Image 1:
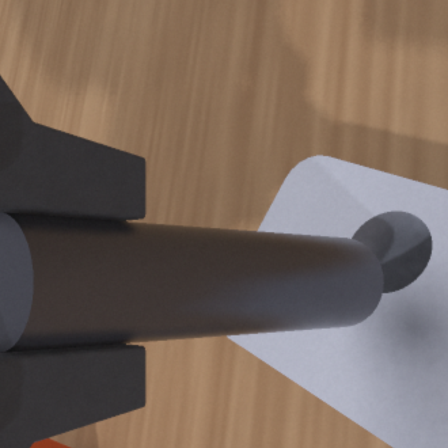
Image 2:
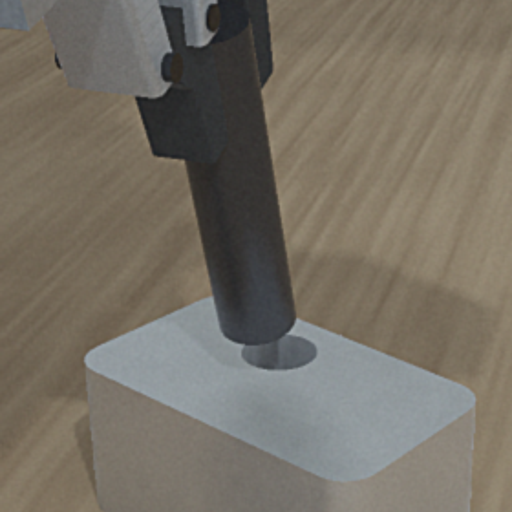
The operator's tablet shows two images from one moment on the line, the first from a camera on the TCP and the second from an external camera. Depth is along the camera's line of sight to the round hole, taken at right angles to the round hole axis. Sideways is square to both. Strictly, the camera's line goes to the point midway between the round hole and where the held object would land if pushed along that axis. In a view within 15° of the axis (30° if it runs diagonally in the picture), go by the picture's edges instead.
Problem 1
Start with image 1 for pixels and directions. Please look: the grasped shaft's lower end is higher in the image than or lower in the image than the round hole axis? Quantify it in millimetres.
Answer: Lower, 8.6 mm
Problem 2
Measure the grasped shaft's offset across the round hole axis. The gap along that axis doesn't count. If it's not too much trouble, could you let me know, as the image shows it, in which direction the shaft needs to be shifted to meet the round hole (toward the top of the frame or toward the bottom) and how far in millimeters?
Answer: Toward the top of the frame, 8.6 mm
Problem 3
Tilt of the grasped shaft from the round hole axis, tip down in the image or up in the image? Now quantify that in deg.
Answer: Up, 14 degrees
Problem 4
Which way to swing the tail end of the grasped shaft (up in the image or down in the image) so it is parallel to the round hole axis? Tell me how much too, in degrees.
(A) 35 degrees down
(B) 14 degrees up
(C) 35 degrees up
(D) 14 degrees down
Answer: B
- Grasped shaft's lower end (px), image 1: (339, 282)
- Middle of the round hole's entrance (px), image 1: (386, 251)
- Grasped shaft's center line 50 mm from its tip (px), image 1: (120, 282)
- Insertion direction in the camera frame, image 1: [0.77, 0.27, 0.58]
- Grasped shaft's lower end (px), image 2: (257, 319)
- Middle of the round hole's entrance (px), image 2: (279, 352)
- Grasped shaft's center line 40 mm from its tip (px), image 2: (228, 158)
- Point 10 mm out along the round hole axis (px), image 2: (278, 310)
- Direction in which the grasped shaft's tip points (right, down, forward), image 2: [-0.03, 0.74, 0.67]
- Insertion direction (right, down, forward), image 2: [-0.09, 0.89, 0.45]
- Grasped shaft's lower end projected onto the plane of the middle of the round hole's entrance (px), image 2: (259, 372)
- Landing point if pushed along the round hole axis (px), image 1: (374, 300)
